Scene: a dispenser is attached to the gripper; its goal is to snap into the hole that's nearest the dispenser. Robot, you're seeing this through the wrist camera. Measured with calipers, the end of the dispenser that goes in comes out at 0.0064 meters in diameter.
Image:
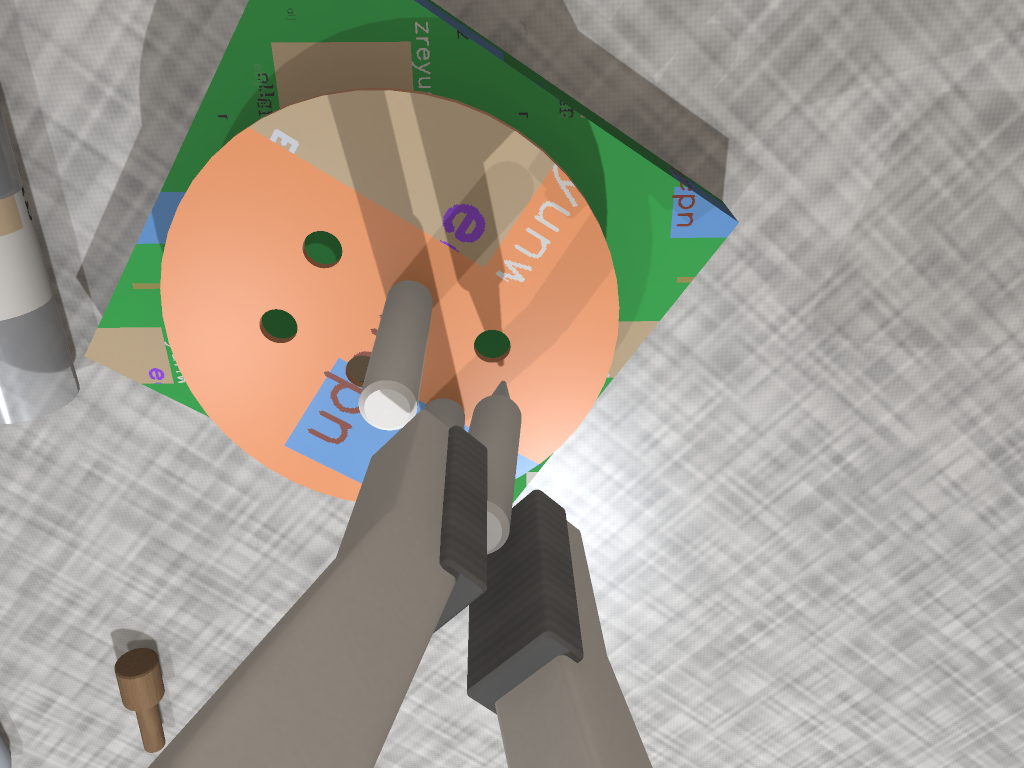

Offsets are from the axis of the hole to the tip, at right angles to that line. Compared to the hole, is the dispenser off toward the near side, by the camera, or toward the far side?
Toward the far side, 7.0 mm.

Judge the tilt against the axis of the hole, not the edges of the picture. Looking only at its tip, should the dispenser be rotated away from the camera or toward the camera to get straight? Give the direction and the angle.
Toward the camera, 9°

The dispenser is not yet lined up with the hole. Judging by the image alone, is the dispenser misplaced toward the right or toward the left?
Toward the right

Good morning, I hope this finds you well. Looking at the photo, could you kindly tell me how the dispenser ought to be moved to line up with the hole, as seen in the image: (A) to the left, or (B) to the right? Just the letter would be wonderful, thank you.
A

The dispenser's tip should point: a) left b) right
a

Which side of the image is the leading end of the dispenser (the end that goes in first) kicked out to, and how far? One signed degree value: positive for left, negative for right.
-4°

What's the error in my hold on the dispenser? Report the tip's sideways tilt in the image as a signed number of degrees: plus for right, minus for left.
4°
